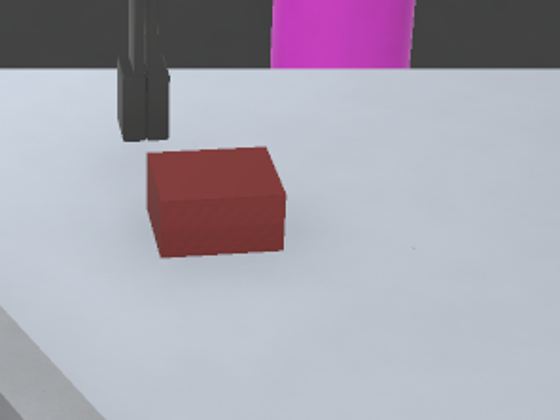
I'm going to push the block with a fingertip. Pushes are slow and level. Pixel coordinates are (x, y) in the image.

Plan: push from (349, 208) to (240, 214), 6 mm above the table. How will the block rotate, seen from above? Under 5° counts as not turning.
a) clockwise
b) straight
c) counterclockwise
b
